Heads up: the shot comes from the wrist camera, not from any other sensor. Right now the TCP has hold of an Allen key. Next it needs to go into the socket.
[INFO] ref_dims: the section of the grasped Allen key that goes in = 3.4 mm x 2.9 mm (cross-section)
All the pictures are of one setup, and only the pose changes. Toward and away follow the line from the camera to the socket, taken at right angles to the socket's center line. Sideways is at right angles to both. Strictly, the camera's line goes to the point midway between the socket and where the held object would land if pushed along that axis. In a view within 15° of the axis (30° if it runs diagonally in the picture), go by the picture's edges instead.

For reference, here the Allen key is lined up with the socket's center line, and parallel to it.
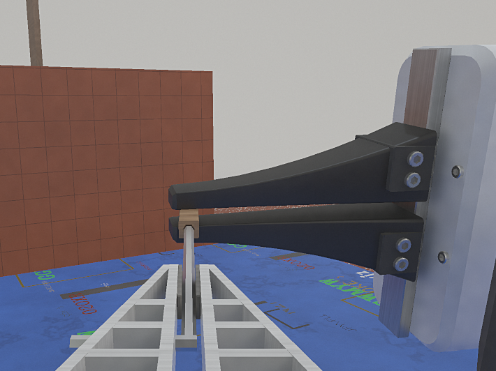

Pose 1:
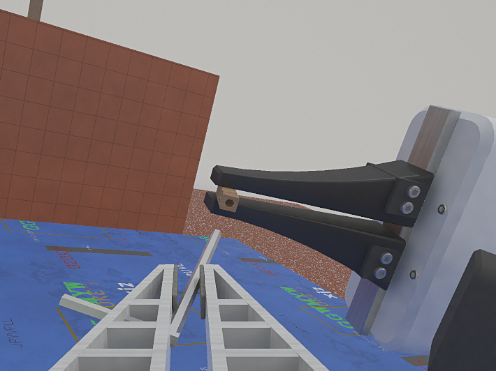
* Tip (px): (216,233)
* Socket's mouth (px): (229,203)
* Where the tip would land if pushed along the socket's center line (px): (210,201)

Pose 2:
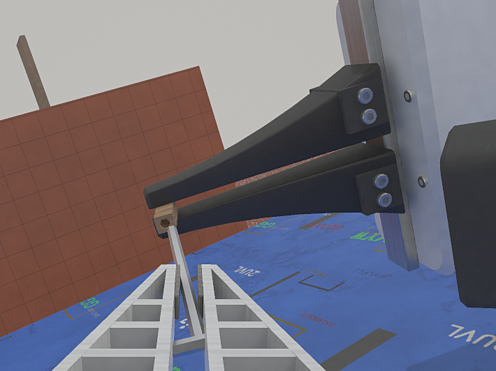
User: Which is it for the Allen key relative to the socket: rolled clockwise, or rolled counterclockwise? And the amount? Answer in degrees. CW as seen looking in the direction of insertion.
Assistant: 5 degrees clockwise
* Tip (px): (171,229)
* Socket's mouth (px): (165,223)
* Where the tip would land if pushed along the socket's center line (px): (172,221)

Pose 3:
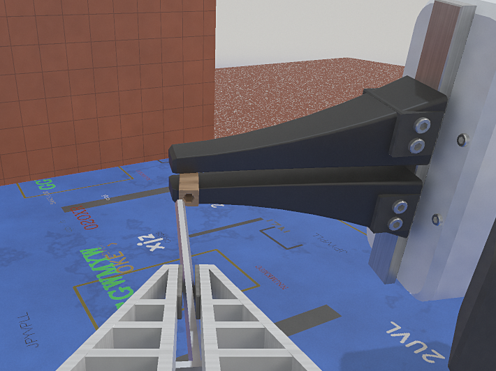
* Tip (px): (179,202)
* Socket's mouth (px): (188,198)
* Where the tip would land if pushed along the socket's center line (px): (180,194)

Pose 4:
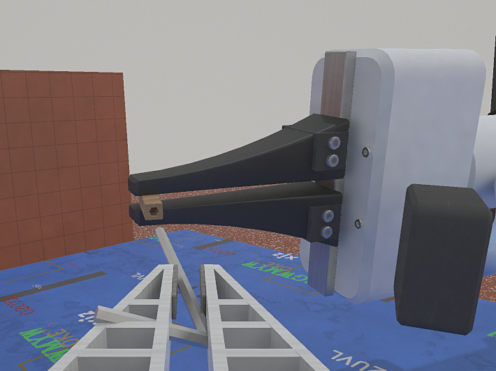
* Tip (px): (159,230)
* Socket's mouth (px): (153,211)
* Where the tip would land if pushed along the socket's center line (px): (150,211)

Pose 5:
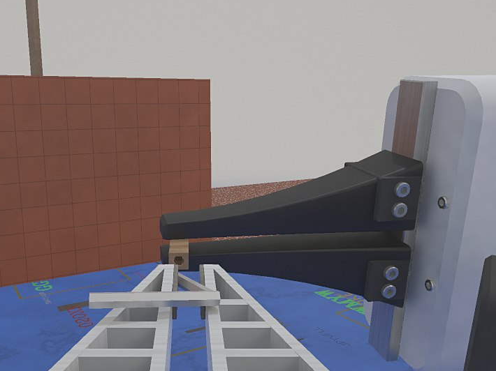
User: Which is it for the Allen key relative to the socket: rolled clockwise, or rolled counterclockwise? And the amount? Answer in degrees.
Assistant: 3 degrees clockwise
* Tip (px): (160,268)
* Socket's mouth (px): (178,261)
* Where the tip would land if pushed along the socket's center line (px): (160,264)

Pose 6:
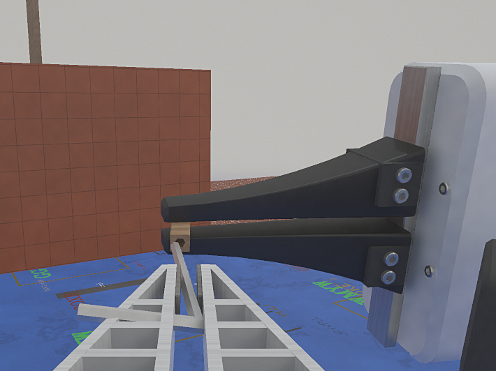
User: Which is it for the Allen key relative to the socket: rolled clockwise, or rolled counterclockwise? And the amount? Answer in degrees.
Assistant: 9 degrees clockwise
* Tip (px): (175,246)
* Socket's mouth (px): (179,243)
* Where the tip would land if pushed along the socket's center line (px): (175,243)

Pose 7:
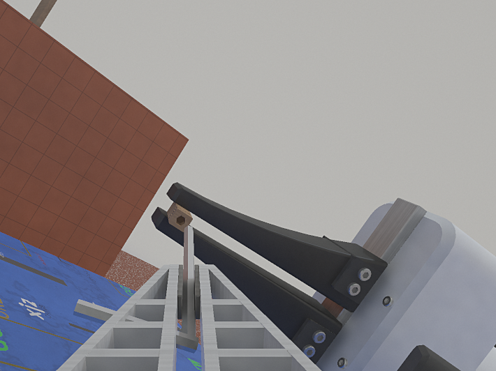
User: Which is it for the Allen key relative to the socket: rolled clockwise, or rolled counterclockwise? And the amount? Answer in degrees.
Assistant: 14 degrees counterclockwise
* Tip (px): (188,229)
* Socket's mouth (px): (180,220)
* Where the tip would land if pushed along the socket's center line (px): (185,220)
